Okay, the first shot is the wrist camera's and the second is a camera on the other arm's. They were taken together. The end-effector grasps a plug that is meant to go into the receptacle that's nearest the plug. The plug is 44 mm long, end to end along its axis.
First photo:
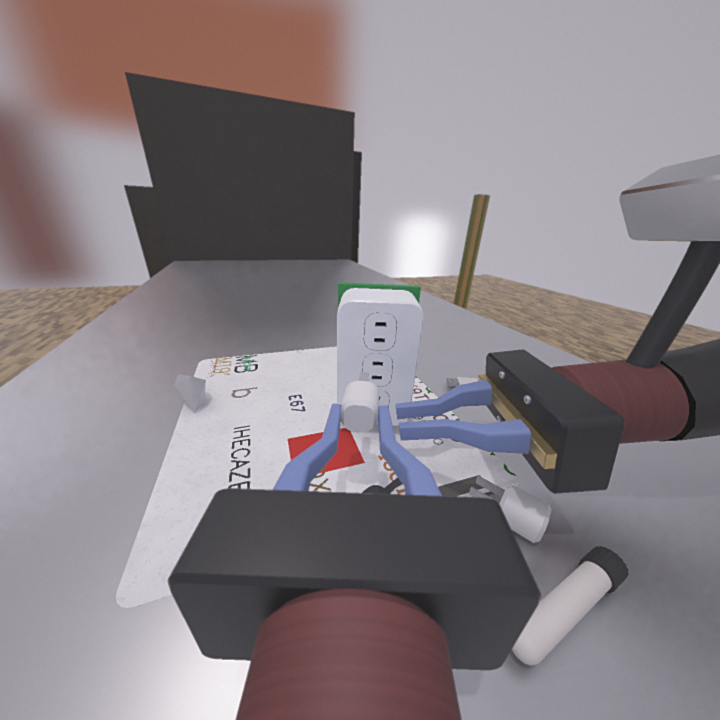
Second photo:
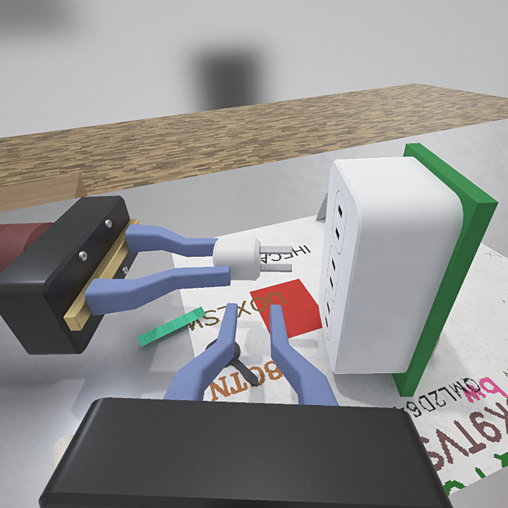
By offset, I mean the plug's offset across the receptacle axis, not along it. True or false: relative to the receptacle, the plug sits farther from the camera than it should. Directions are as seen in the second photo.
True
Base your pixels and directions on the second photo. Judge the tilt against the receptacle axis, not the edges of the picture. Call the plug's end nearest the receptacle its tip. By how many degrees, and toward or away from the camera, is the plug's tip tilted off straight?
3 degrees, toward the camera.
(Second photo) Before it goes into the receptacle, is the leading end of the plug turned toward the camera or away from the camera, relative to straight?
toward
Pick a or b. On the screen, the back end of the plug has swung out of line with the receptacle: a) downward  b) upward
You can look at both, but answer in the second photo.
b
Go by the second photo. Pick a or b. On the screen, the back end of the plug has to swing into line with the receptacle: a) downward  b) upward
a
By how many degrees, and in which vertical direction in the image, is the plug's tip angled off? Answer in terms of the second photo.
2° down
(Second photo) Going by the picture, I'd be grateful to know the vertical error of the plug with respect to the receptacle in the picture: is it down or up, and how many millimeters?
Up, 9 mm
